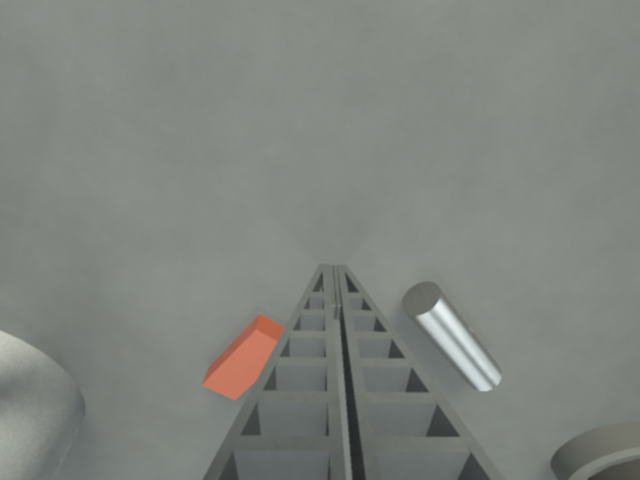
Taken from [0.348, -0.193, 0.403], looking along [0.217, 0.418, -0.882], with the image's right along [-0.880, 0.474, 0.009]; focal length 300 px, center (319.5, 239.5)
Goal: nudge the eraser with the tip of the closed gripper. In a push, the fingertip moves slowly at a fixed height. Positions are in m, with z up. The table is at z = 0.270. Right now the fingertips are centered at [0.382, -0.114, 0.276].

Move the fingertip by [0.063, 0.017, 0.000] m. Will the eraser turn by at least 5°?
Yes

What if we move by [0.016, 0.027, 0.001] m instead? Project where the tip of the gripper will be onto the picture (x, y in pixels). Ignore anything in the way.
[329, 319]

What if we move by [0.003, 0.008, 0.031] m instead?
[338, 327]

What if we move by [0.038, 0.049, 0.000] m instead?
[313, 355]

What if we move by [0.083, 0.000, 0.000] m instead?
[202, 329]
